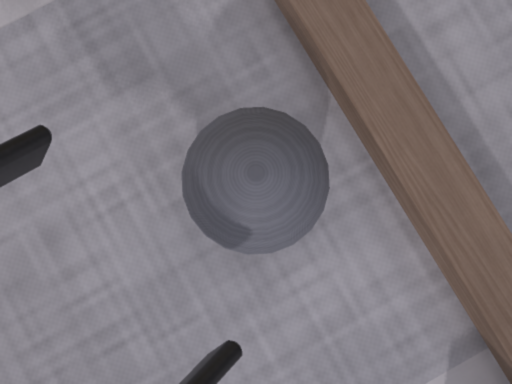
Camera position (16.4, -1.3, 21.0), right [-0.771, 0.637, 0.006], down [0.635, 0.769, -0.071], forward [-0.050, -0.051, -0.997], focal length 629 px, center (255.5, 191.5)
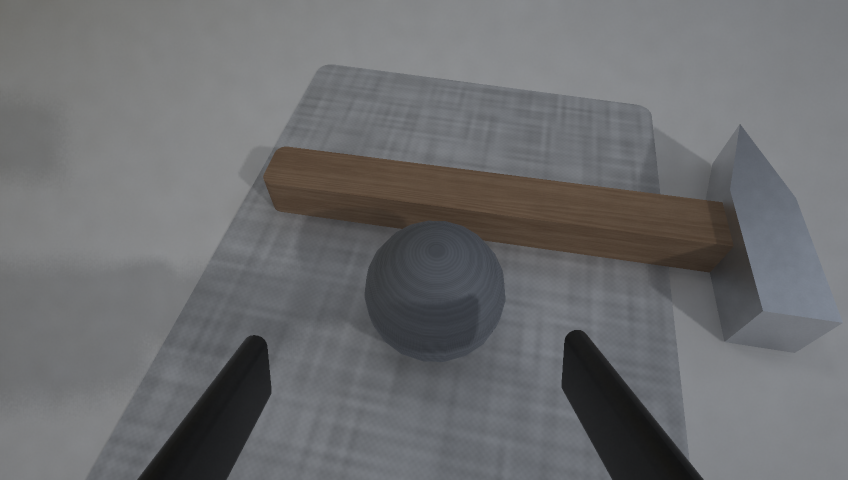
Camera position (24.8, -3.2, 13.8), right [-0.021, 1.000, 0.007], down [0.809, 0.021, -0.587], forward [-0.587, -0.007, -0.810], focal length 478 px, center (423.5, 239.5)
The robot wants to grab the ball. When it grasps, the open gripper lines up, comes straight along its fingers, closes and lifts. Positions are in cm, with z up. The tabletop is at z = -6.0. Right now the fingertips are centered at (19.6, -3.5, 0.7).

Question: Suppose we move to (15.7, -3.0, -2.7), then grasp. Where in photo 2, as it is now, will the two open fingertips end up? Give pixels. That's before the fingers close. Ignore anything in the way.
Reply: (324, 301) and (536, 298)

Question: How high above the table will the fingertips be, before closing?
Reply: 3.3 cm

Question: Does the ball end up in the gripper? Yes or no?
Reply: Yes

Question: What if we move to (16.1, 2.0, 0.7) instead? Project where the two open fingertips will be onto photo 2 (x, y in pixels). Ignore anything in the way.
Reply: (459, 265) and (710, 262)

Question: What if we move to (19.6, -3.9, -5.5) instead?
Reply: (300, 425) and (513, 420)

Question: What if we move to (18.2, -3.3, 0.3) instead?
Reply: (287, 326) and (555, 322)

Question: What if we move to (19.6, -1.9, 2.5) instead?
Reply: (313, 340) and (639, 335)

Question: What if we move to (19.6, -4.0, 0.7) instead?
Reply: (252, 365) and (543, 360)

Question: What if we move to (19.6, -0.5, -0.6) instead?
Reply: (379, 384) and (648, 379)
